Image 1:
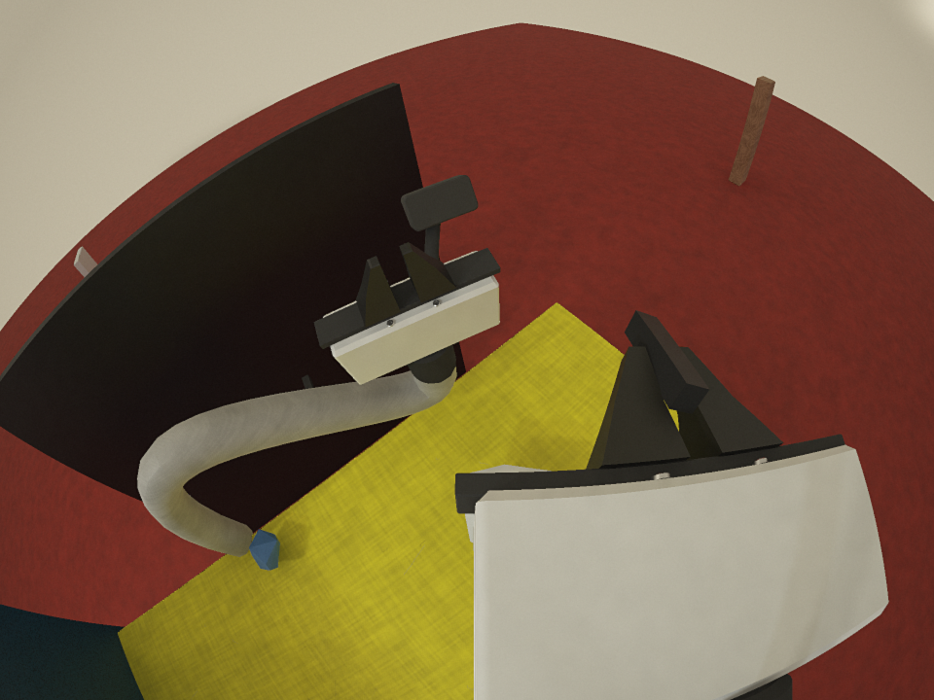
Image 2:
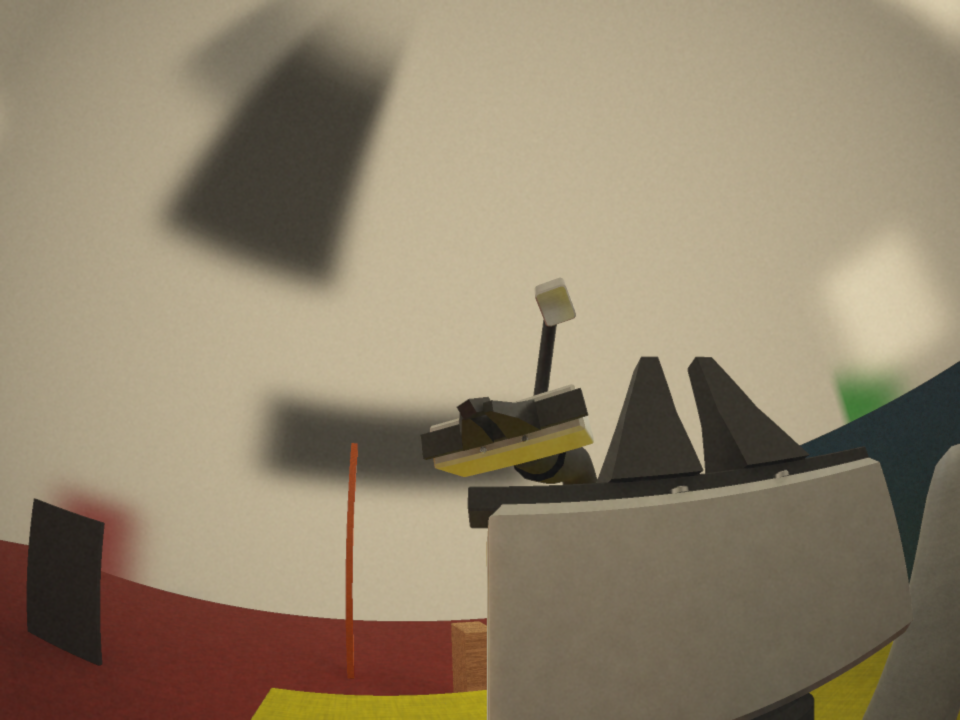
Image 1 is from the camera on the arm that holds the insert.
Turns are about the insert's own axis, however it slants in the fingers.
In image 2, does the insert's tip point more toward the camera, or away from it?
Toward
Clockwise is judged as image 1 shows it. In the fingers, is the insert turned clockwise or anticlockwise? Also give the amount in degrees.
Clockwise, 16 degrees
